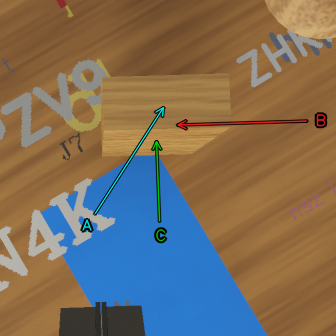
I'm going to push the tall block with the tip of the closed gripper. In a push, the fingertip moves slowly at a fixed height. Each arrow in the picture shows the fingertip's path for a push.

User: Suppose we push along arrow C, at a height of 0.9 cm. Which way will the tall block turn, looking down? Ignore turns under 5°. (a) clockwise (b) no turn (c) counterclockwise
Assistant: c
